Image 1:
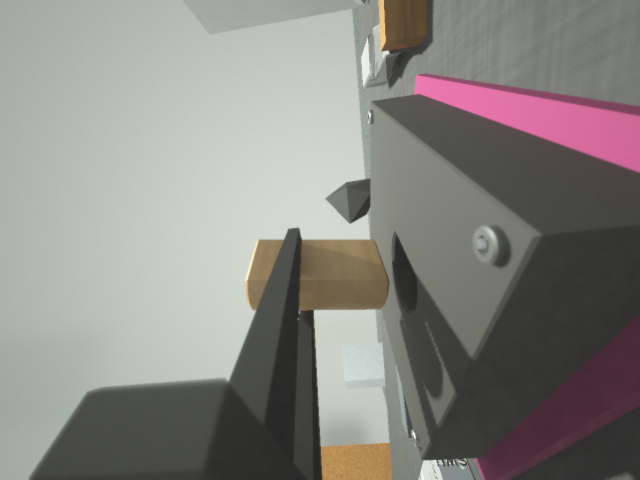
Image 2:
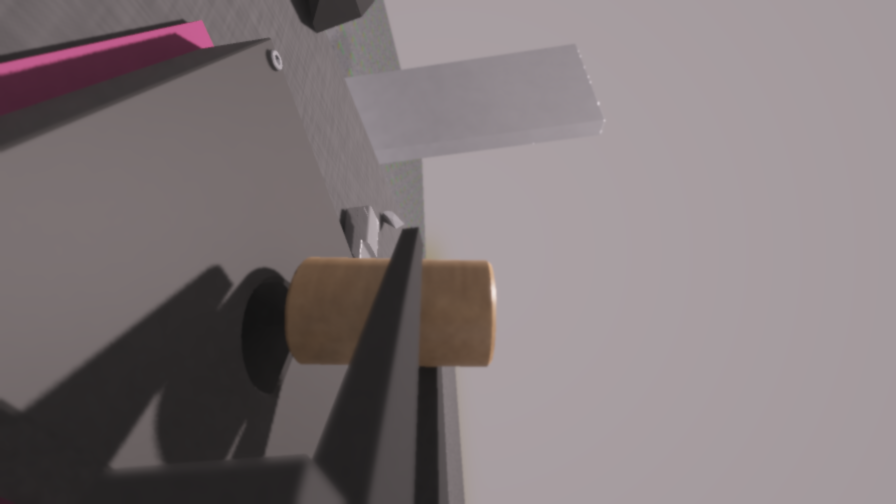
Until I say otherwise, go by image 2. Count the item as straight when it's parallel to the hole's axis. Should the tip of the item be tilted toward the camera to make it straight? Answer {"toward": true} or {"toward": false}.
{"toward": false}
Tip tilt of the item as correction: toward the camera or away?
As correction, the tip should be tilted 6° away from the camera.
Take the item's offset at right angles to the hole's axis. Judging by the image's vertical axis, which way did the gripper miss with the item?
Up
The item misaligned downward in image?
No
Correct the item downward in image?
Yes
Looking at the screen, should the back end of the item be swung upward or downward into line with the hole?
upward
